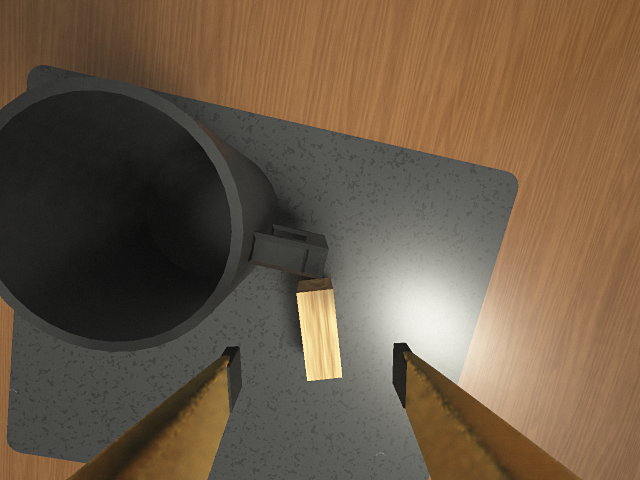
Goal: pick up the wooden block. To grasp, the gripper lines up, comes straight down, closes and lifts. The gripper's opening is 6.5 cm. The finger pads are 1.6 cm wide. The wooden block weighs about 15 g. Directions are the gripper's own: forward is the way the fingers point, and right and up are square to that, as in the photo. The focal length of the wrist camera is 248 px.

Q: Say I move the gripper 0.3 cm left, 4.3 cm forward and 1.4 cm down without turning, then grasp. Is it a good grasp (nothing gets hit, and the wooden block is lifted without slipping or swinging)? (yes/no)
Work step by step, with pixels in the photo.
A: Open fingertips: [258, 341] and [365, 339]
Their height above the table: 1.4 cm
Way in: clear.
The fingers overlap it by 0.9 cm from their tips.
Width at the pads: 2.0 cm
Once gripped, the pads press on it head-on.
Weight: about 15 g
Center of mass: [319, 326], 0.8 cm horizontally from the middle of where it's gripped
The pads can hold that.
Answer: yes

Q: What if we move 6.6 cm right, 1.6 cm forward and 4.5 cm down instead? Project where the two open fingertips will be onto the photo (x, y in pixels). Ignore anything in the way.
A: [382, 423] and [506, 420]

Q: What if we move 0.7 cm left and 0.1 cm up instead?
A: [224, 366] and [376, 362]

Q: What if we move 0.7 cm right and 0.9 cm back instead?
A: [253, 380] and [417, 376]

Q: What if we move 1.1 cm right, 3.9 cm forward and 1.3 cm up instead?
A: [278, 302] and [390, 300]
